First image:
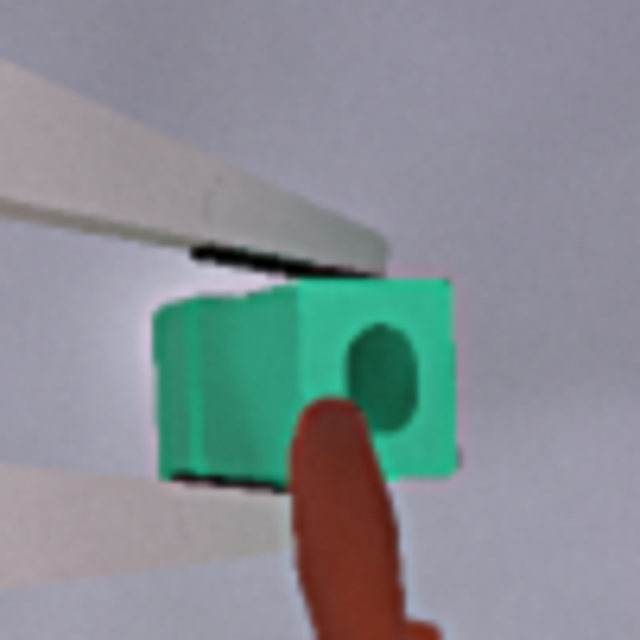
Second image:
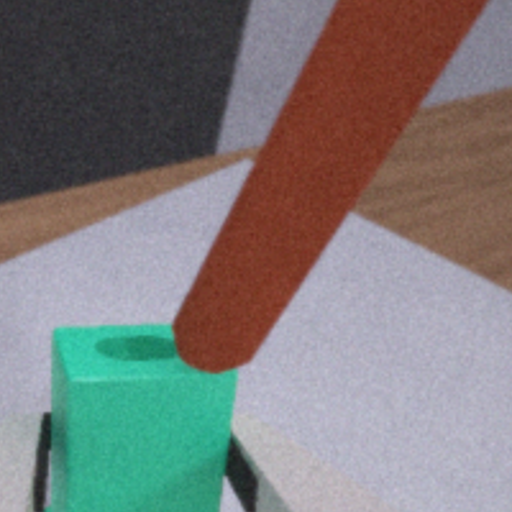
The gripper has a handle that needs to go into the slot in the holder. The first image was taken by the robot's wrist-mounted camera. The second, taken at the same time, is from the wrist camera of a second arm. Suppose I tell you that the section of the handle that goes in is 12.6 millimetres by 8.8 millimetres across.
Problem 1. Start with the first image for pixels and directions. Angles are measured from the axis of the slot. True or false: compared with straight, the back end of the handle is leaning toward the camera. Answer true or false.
true
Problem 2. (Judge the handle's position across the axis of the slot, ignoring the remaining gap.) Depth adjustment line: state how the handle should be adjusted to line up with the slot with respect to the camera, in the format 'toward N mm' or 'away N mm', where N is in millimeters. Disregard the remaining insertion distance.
away 9 mm
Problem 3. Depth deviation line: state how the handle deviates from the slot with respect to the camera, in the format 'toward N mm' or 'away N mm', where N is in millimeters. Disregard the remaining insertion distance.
toward 9 mm
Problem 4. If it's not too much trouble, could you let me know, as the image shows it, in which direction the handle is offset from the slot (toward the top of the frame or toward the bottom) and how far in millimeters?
Toward the bottom of the frame, 7 mm
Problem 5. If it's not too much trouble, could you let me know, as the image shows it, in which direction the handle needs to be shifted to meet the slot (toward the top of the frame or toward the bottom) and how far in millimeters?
Toward the top of the frame, 7 mm
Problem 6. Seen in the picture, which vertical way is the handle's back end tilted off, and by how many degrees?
Down, 11°
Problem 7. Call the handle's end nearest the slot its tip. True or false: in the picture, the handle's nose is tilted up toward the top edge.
True
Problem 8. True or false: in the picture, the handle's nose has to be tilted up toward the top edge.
False
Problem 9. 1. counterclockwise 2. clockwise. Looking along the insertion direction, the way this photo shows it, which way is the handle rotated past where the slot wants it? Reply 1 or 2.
2
